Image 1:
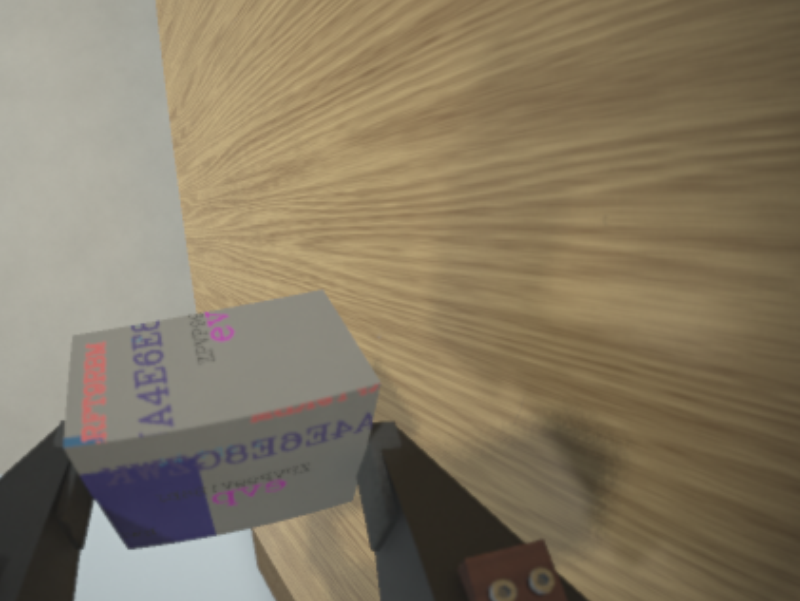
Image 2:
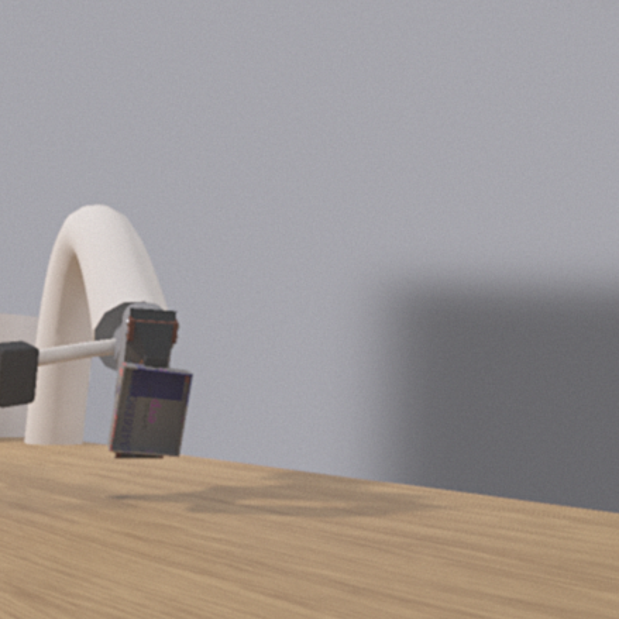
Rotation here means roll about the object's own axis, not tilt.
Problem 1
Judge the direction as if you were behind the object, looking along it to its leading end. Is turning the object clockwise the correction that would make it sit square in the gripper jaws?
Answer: Yes

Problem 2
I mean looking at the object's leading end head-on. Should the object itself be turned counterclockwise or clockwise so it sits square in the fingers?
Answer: Counterclockwise

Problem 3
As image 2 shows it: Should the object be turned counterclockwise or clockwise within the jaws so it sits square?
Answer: Counterclockwise

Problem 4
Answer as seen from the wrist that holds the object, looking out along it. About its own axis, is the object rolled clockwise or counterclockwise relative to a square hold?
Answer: Counterclockwise
